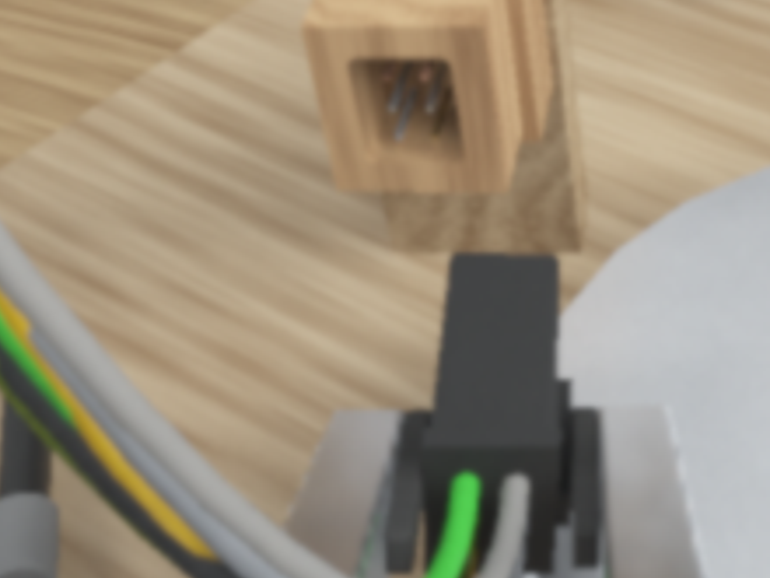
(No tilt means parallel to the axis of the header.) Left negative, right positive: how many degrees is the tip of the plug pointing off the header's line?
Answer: -5°

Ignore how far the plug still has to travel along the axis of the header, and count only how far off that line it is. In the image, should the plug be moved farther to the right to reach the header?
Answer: No

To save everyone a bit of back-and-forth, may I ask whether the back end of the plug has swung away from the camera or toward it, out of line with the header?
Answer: Toward

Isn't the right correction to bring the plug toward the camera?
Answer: Yes

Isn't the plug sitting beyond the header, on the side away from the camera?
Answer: Yes

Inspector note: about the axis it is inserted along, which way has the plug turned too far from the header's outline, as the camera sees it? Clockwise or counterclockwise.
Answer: clockwise

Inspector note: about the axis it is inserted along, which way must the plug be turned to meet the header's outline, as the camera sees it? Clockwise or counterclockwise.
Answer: counterclockwise
